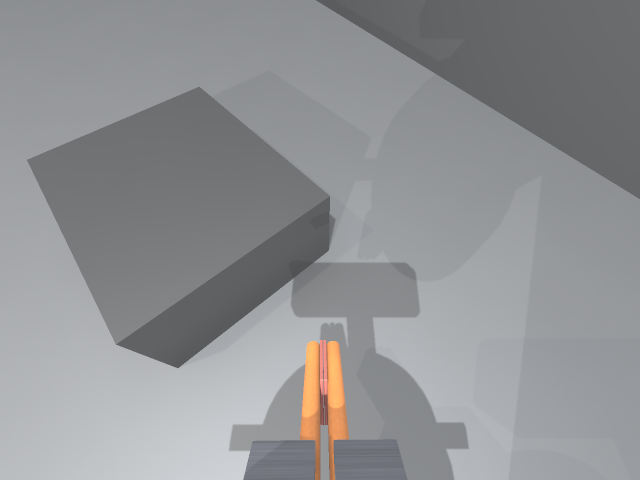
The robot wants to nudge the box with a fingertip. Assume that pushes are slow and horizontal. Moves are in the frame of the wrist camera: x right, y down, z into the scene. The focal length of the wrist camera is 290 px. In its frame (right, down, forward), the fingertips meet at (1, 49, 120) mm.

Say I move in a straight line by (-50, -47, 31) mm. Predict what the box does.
It slides along with almost no turn.

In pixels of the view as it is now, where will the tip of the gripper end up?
(225, 244)

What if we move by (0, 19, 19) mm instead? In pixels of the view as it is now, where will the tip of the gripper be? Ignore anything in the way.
(322, 383)

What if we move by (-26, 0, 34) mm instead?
(274, 333)

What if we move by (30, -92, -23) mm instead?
(415, 113)

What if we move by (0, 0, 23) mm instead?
(322, 340)
